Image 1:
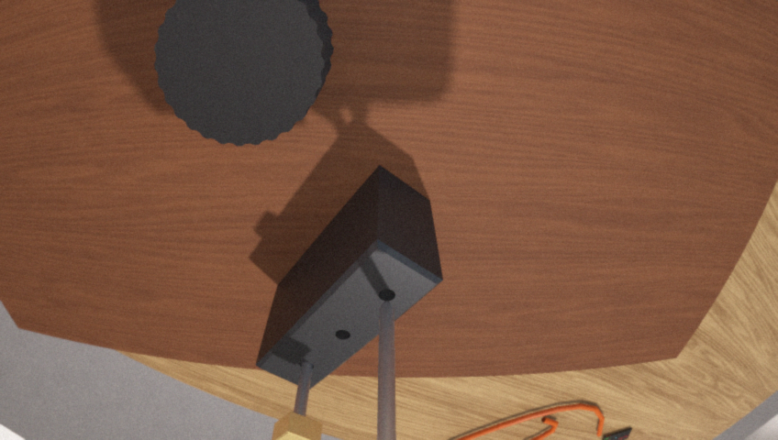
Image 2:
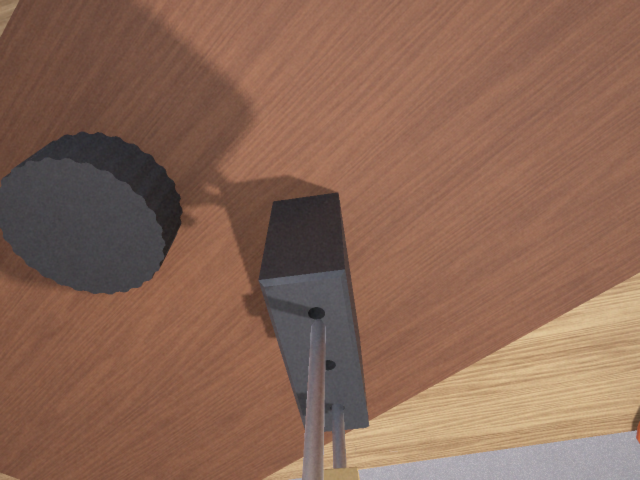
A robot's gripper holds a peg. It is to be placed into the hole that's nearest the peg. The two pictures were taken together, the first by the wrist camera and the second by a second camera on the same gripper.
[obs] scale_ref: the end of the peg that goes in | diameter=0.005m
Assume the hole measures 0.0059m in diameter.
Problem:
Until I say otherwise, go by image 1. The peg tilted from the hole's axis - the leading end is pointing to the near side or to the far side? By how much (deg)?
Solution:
Far side, 2°
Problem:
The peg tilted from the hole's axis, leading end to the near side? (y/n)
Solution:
No
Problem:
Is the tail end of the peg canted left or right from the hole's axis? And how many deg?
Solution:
0°
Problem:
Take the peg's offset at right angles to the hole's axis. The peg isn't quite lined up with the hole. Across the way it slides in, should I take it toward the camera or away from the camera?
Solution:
toward
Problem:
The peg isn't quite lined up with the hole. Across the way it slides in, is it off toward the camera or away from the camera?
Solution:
away
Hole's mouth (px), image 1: (387, 295)
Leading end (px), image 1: (386, 303)
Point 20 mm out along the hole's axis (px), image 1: (387, 339)
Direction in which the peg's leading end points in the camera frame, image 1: [0.00, -0.53, 0.85]
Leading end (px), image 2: (318, 321)
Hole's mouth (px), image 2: (316, 313)
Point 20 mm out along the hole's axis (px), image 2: (316, 359)
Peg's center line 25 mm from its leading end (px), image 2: (316, 382)
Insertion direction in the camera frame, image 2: [0.00, -0.56, 0.83]
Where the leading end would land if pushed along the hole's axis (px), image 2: (318, 315)
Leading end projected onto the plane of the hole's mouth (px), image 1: (386, 297)
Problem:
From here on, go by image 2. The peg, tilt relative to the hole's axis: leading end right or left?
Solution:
Right
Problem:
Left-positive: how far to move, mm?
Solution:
0.7 mm
